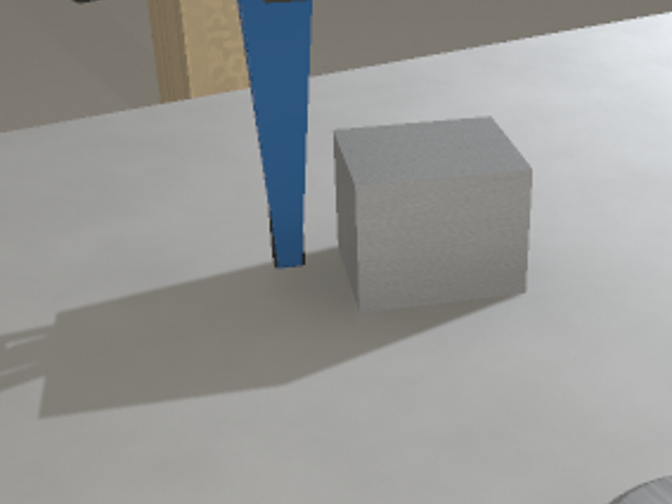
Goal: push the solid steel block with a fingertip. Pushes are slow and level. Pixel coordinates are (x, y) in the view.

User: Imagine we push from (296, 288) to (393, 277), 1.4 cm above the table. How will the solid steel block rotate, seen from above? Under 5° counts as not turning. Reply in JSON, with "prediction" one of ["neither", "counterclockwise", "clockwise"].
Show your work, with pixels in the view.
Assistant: In the view, it goes mostly right.
The center of mass is at (428, 210). Projected to the push's height, it's at (428, 238).
The push's line passes below the center of mass.
Pushing right, below the center of mass, turns it counterclockwise.
Answer: {"prediction": "counterclockwise"}
